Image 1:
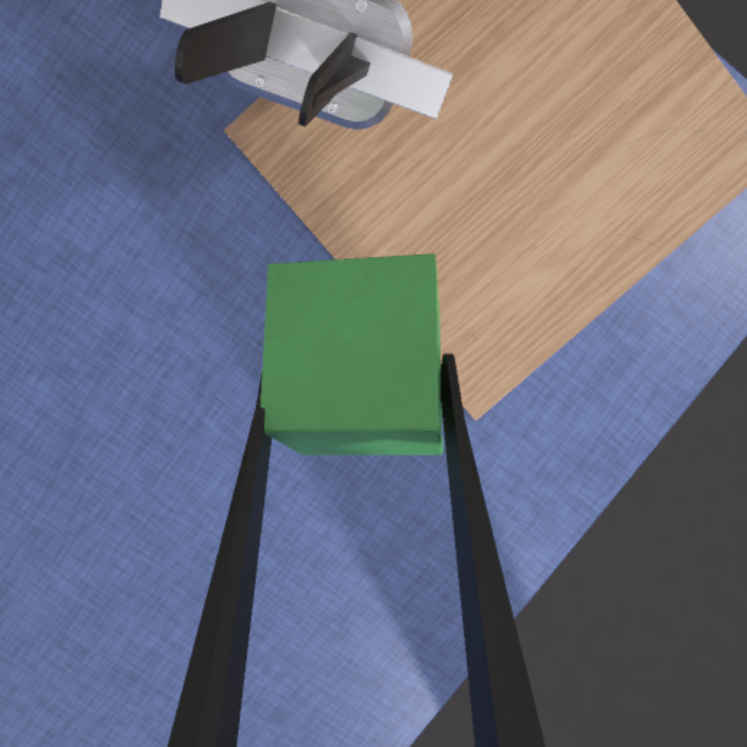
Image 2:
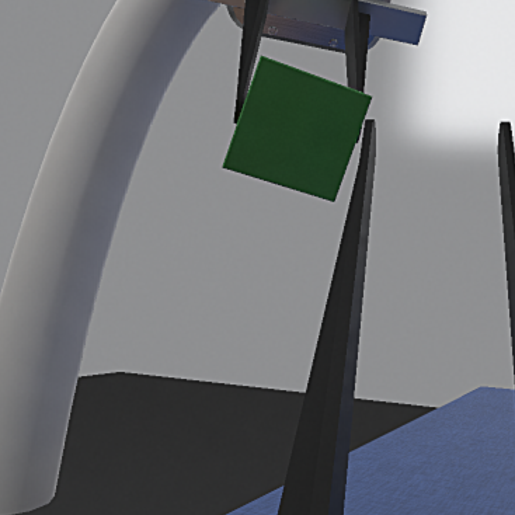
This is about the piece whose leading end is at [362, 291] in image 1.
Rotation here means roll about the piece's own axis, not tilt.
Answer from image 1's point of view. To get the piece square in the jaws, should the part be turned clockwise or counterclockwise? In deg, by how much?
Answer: 10° clockwise
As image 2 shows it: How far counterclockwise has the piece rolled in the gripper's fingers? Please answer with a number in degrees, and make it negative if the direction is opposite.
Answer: -10
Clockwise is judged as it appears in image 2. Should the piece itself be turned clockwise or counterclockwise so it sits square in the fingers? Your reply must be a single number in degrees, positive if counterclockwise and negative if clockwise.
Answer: +10
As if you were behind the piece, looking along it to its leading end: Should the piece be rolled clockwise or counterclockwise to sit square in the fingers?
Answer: Clockwise
